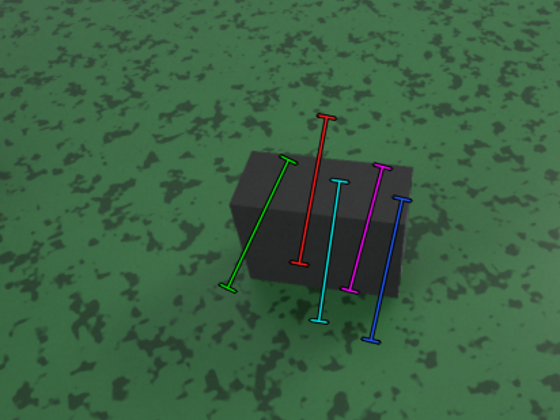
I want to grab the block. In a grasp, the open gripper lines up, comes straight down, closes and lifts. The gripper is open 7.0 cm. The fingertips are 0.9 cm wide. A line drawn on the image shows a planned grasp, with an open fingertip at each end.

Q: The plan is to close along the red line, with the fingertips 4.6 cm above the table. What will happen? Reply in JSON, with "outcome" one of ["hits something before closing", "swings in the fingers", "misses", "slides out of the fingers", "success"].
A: {"outcome": "misses"}
